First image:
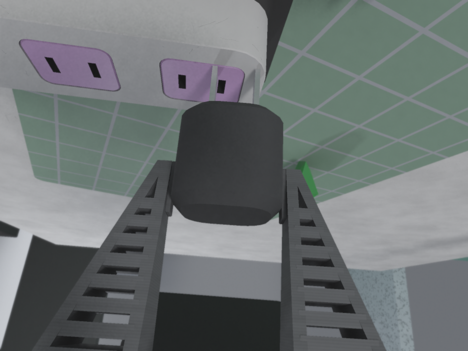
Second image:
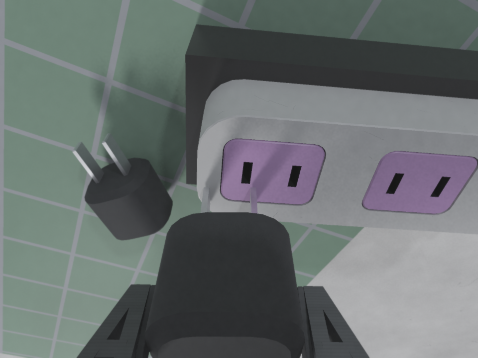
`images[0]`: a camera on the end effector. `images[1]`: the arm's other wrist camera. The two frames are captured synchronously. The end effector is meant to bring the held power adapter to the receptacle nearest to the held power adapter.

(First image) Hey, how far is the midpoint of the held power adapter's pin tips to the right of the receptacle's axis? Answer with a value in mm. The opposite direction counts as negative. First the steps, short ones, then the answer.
Leading end at (236, 73), receptacle at (201, 84)
Gap along the axis ≈ 0.2 mm
Pushed straight in, it lands at (236, 72)
Its miss has a component of 33.1 px to the right
Scale that way ≈ 3.19 px/mm
Offset = 33.1 / 3.19 = 10.4 mm
Answer: 10.4
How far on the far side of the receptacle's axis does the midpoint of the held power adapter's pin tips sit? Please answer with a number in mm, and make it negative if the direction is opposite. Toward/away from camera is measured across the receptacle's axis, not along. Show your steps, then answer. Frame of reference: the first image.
The first image: leading end at (236, 73), receptacle at (201, 84)
The second image: leading end at (230, 195), receptacle at (270, 174)
Let g be the gap along the axis, d the offset away from the first image's camera, and s the offset to the right in the first image
s ≈ 10.4 mm
In the first image it looks -4.8 mm out along the axis: 0.81 g + 0.59 d - 0.03 s = -4.8
In the second image it looks 4.2 mm out along the axis: 0.62 g - 0.76 d - 0.17 s = 4.2
Solving: g = 0.1 mm, d = -7.8 mm
Answer: -7.8
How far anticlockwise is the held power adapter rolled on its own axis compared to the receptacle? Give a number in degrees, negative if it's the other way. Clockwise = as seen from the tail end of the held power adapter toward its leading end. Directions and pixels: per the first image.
5
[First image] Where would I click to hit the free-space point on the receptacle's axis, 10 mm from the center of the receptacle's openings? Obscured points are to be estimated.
(198, 110)
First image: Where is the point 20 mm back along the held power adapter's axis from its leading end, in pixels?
(231, 131)
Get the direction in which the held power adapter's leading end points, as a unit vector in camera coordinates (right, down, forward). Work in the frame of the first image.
[0.07, -0.93, 0.36]
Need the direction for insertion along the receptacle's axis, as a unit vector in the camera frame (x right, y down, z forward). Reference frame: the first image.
[0.07, -0.93, 0.36]
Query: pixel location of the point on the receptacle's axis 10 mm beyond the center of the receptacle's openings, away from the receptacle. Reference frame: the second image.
(273, 200)
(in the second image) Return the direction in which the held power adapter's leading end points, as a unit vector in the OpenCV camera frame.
[0.00, -0.63, 0.78]
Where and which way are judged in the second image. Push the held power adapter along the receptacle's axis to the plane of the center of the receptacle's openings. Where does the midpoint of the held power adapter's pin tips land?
(230, 194)
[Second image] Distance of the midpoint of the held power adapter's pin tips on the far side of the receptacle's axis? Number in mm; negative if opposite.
6.5
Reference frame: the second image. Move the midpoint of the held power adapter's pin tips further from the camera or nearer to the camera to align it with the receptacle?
Nearer
